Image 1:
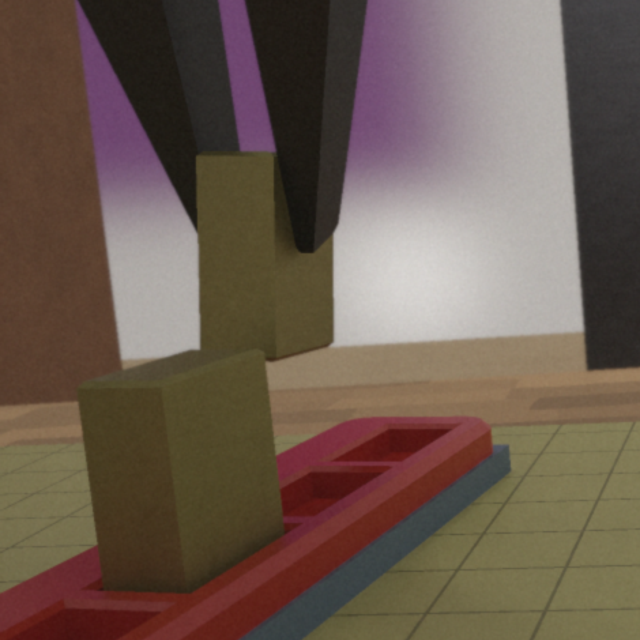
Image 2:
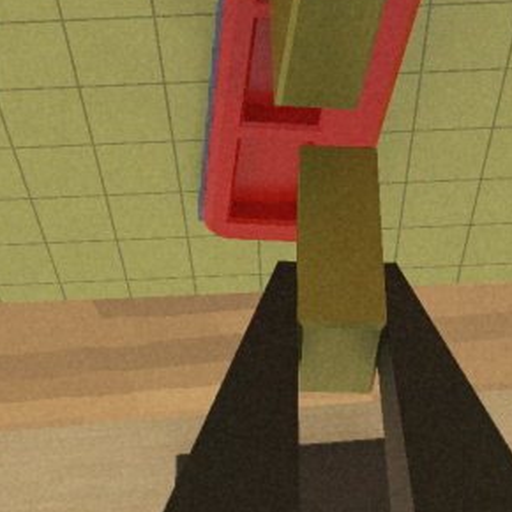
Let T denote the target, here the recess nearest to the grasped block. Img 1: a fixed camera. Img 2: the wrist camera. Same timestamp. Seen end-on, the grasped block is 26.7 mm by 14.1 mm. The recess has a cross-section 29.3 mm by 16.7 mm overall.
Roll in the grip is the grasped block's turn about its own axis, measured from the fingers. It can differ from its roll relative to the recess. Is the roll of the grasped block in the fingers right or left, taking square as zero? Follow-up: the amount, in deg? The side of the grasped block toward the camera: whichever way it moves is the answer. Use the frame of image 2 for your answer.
0°
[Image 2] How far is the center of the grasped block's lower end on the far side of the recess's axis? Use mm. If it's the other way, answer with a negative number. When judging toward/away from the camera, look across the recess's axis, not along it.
6.2
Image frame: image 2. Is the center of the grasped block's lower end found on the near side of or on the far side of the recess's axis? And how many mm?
6.2 mm to the far side
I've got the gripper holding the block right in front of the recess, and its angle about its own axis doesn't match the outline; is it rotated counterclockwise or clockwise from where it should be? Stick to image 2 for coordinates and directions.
It's rotated 7° counterclockwise from where it should be.
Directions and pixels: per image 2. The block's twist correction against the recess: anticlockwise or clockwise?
The twist correction is clockwise.
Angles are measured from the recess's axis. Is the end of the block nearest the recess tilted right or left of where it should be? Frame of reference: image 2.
right
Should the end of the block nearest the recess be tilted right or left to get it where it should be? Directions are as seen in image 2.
left
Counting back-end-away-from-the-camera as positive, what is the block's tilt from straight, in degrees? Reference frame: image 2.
4 degrees
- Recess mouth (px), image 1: x=310, y=489
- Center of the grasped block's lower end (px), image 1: x=270, y=353
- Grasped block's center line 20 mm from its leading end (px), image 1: x=269, y=245
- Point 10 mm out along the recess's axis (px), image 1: x=304, y=436
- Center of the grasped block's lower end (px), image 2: x=334, y=185
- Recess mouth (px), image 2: x=290, y=78
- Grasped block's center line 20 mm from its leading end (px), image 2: x=336, y=276
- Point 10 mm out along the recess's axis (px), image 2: x=292, y=112
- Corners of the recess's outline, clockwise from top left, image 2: x=258, y=21, x=342, y=26, x=318, y=128, x=243, y=124
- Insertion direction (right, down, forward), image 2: [-0.03, -0.74, 0.68]
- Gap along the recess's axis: 24.8 mm
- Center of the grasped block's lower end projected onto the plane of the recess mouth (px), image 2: x=324, y=96
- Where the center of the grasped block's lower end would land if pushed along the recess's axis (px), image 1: x=285, y=481
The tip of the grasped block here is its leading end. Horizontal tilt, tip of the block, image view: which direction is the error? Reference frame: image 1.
Left
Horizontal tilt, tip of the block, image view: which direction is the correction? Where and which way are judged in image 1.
Right
